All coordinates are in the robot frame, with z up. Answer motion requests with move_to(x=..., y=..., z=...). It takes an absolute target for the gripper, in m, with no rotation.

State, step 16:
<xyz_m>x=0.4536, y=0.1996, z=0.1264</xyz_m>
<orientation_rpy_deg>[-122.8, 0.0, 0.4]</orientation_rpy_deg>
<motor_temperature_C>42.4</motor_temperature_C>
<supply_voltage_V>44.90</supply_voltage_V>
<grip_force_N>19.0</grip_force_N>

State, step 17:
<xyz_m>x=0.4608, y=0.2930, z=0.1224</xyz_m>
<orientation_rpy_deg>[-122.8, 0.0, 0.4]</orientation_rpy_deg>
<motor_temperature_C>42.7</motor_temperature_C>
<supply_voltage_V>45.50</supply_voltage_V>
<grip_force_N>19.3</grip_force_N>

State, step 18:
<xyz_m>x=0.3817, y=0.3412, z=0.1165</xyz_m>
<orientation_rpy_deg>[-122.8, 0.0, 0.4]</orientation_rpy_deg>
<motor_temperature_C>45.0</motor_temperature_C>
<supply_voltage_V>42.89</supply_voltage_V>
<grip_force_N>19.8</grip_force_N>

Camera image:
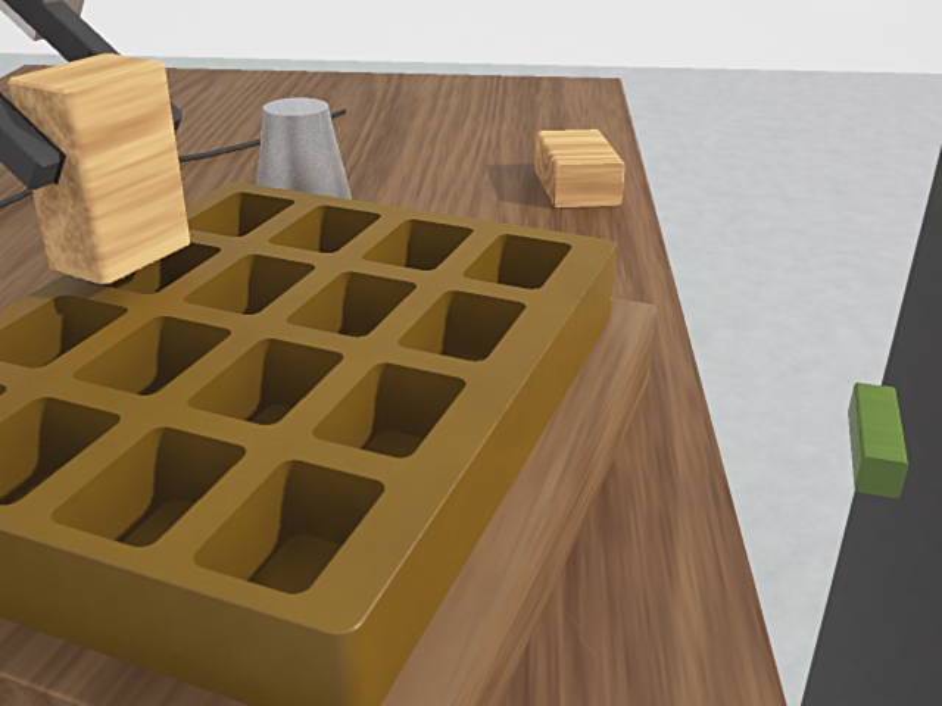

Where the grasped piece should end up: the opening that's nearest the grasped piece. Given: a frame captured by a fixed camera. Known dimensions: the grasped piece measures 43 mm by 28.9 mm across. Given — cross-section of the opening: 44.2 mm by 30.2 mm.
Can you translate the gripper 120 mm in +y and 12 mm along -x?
move_to(x=0.3697, y=0.4612, z=0.1165)
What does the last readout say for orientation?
[-122.8, 0.0, 0.4]
